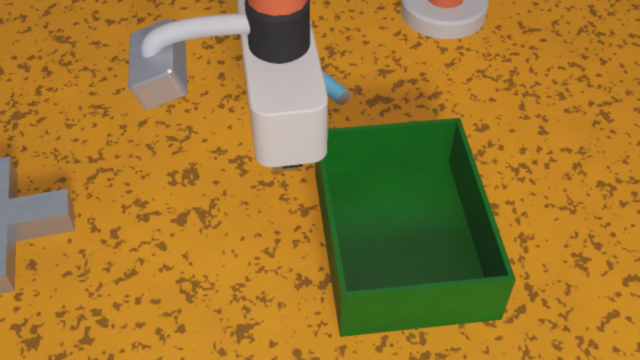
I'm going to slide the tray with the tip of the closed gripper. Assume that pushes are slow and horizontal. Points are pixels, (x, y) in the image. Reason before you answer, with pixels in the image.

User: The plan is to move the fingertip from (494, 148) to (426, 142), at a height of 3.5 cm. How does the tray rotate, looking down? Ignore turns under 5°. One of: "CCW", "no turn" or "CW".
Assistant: Center of mass: (402, 226)
Looking along the push, its line passes 7.8 cm right of the center of mass.
Pushing on the right turns it counterclockwise.
Answer: CCW
